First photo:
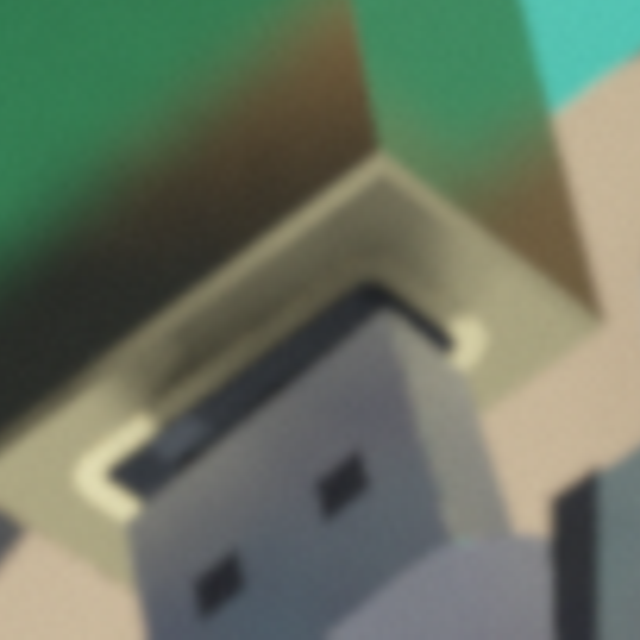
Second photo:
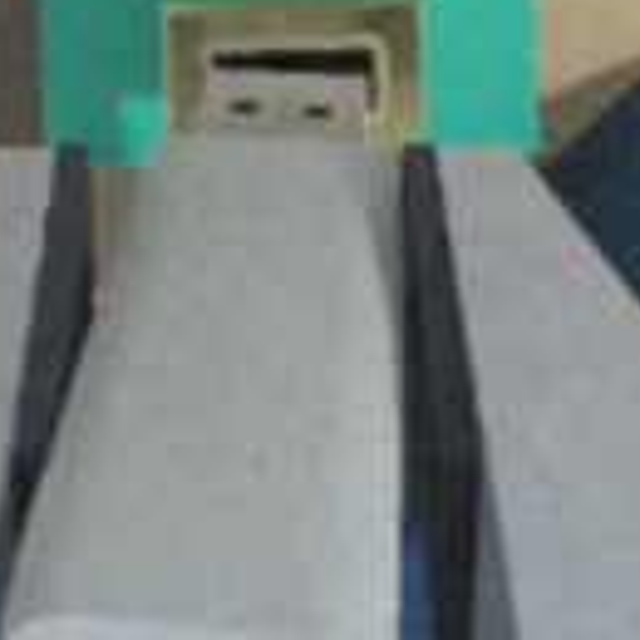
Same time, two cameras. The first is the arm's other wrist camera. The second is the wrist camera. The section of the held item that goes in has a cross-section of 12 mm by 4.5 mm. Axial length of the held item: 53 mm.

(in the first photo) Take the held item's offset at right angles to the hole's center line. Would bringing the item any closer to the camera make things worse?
Yes

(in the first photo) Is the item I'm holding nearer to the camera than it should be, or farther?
It's nearer than it should be.

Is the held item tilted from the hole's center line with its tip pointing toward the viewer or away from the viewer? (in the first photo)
Away

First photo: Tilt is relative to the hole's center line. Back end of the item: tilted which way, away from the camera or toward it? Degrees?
Toward the camera, 6°

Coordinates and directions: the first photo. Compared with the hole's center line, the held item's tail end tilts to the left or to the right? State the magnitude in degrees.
Right, 4 degrees

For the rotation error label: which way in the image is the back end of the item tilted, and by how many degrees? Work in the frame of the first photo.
Right, 4°

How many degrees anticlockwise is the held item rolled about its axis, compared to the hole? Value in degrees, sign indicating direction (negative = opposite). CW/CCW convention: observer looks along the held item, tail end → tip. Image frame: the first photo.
-2
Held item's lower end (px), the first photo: (293, 445)
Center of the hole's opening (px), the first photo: (280, 408)
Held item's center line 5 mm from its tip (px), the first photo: (320, 553)
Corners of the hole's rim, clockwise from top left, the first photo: (95, 473), (370, 271), (465, 342), (193, 539)
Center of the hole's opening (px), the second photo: (294, 81)
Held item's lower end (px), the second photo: (287, 100)
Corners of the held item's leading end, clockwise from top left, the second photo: (208, 67), (367, 75), (367, 133), (208, 124)
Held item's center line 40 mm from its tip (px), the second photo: (222, 486)
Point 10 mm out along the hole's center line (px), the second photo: (298, 144)
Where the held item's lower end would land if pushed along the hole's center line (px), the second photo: (287, 87)
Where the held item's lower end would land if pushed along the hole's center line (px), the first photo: (285, 393)

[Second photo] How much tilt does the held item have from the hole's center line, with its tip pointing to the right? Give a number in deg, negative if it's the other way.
+6

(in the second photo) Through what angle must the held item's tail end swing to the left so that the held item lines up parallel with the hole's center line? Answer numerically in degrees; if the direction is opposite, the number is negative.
-6

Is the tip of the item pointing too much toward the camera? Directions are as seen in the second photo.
Yes

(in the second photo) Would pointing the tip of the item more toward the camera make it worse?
Yes
